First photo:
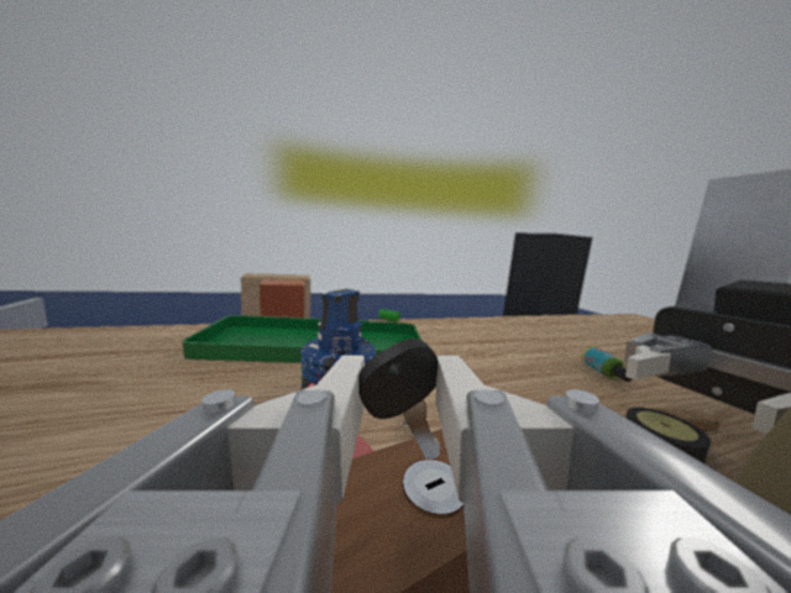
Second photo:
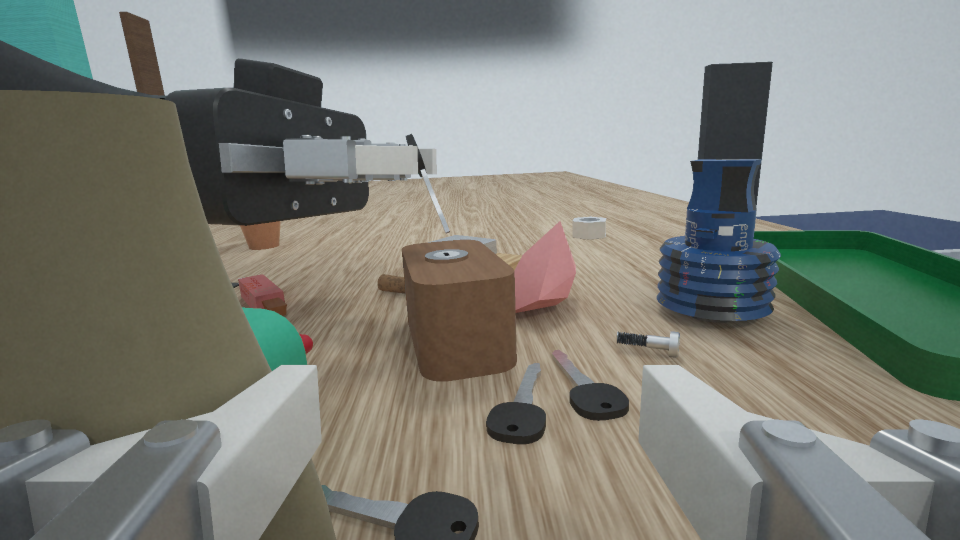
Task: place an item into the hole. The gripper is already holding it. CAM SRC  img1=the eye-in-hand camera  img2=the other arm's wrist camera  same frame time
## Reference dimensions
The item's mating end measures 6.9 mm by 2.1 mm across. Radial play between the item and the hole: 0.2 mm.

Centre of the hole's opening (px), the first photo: [434, 483]
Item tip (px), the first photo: [435, 453]
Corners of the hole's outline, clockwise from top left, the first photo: [424, 485], [441, 477], [445, 482], [428, 490]
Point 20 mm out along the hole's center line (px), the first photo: [441, 431]
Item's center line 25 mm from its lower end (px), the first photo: [418, 417]
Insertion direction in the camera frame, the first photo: [-0.07, 0.98, 0.20]
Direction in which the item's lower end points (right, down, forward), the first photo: [0.27, 0.74, 0.62]
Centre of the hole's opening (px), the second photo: [446, 254]
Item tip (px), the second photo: [447, 232]
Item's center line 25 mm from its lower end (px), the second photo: [429, 187]
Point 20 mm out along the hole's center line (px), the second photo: [443, 213]
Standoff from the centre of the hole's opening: 11 mm
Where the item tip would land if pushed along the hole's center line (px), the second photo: [449, 253]
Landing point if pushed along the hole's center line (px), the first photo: [432, 481]
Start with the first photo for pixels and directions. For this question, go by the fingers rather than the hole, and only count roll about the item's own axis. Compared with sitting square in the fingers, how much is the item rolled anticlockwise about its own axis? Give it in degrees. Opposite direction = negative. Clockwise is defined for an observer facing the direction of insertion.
28
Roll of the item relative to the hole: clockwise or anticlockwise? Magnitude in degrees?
5° clockwise
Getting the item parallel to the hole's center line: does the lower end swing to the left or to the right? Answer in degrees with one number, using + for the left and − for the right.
13
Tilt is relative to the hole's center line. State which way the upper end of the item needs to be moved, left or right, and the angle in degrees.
Right, 13 degrees
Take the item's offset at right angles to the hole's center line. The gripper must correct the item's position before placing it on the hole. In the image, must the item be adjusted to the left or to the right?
To the right
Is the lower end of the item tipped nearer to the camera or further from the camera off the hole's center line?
Further
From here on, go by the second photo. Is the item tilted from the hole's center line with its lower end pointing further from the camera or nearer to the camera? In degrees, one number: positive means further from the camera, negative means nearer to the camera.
-30
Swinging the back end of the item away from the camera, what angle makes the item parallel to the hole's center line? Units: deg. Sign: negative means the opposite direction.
-30
